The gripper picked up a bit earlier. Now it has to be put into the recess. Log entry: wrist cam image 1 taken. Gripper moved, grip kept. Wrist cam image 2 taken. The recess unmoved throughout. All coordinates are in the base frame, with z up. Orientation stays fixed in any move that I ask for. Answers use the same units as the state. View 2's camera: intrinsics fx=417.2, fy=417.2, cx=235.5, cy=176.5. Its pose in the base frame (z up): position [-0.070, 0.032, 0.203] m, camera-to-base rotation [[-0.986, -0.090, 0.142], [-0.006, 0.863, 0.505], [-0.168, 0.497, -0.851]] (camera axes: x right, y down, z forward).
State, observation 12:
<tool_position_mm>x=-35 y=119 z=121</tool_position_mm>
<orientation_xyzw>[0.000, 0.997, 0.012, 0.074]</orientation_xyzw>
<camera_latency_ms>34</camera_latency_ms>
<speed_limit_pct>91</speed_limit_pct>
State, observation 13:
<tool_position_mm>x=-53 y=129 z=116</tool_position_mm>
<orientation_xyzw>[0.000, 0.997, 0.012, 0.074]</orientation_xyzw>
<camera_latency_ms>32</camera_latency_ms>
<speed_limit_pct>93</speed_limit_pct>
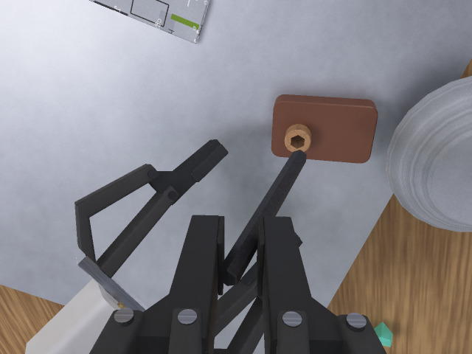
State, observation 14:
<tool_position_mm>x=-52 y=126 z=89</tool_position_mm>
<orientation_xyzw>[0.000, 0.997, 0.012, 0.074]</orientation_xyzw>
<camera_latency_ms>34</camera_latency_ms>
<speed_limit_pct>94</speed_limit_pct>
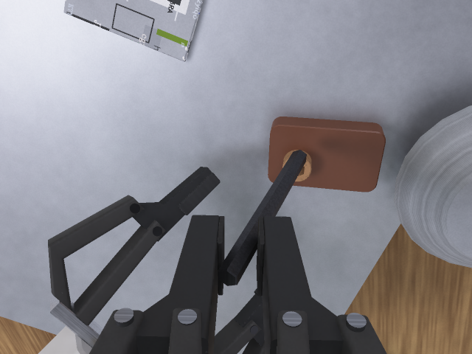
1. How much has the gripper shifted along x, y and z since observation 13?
x=1 y=-3 z=-27

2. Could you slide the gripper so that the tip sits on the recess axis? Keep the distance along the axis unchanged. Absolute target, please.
x=-51 y=138 z=89

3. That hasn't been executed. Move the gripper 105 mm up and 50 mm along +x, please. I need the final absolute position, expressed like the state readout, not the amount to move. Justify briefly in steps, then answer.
Now at x=-52 y=126 z=89
Move by x=50 y=0 z=105
x: -52 + 50 = -2
y: 126 + 0 = 126
z: 89 + 105 = 194
Answer: x=-2 y=126 z=194
